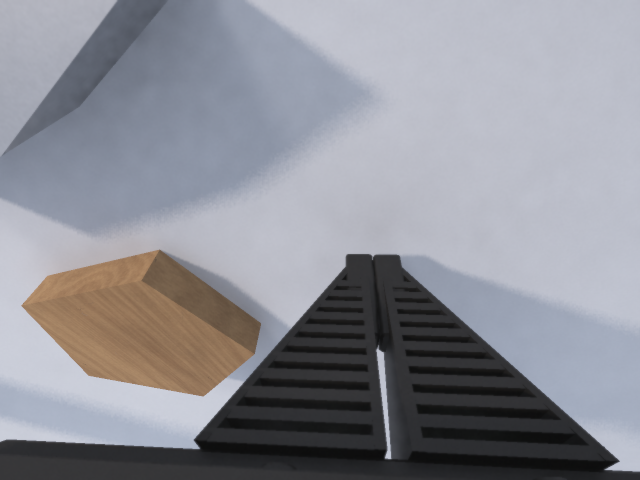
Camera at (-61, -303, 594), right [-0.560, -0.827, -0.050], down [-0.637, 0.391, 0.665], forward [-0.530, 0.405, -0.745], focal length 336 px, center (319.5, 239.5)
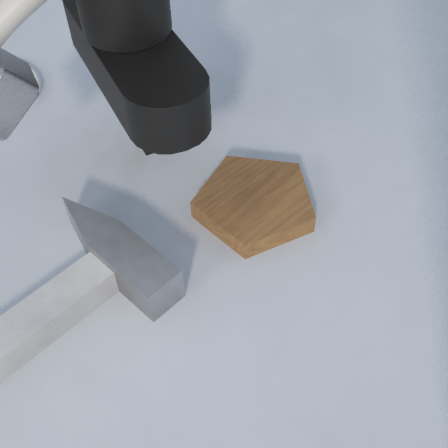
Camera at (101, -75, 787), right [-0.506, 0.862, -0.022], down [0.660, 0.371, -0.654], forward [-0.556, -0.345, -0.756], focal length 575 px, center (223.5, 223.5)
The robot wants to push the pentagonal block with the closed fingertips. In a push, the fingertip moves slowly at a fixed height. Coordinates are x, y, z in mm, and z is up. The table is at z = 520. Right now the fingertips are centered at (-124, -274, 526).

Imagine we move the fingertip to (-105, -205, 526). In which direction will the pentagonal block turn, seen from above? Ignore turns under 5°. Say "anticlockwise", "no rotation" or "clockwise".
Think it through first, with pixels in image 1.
The push goes from (371, 262) to (162, 302).
In image 1, it goes mostly left.
The center of mass is at (153, 333).
The push's line passes above the center of mass.
Pushing left, above the center of mass, turns it counterclockwise.
Answer: anticlockwise
